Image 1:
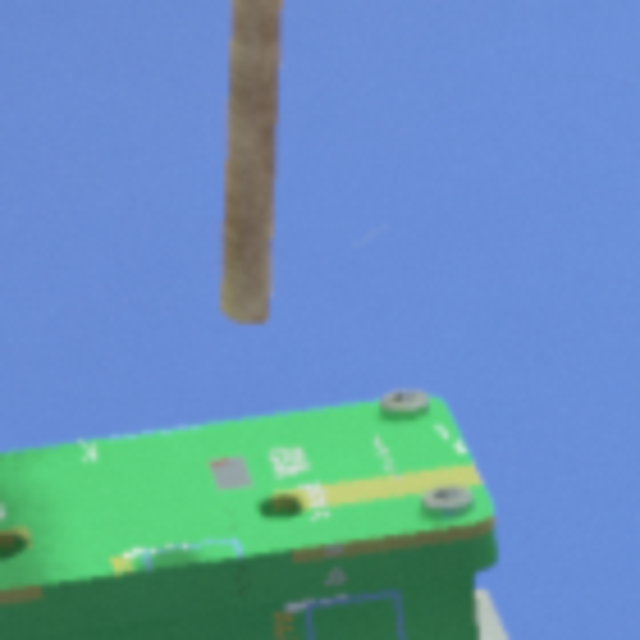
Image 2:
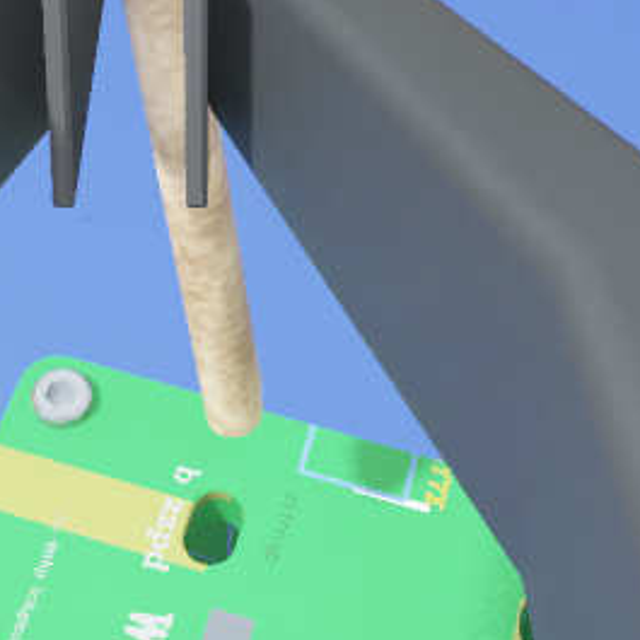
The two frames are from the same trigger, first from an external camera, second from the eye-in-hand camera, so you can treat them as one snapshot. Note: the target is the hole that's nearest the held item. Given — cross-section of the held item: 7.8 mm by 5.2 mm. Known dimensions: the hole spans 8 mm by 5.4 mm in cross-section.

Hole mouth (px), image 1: [280, 506]
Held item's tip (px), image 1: [244, 314]
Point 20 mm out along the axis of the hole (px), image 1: [265, 356]
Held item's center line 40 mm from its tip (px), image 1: [256, 5]
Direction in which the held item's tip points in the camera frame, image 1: [-0.04, 0.97, 0.25]
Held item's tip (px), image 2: [234, 400]
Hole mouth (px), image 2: [213, 526]
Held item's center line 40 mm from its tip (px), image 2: [178, 95]
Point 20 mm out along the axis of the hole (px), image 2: [213, 426]
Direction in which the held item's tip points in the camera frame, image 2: [0.11, 0.76, 0.64]
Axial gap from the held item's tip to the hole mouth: 25.8 mm
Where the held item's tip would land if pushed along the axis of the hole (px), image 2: [232, 531]
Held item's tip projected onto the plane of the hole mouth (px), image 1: [264, 508]

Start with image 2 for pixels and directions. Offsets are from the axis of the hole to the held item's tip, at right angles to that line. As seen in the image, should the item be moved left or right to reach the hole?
Left

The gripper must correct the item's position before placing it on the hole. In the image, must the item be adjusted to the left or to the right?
To the left

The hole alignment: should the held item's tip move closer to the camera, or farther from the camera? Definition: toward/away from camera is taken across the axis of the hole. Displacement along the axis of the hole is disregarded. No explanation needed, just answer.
Farther

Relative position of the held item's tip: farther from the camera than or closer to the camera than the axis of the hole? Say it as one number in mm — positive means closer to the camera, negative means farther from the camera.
+0.6

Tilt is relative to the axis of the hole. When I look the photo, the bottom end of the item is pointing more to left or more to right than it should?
right

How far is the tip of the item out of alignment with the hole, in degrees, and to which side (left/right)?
6 degrees, right

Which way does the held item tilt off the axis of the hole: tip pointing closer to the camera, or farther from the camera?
Closer

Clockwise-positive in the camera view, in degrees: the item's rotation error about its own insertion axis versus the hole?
-17°

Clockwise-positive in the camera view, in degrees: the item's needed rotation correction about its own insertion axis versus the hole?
17°

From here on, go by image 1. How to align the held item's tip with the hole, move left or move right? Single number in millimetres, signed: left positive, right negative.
-2.0

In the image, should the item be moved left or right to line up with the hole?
Right
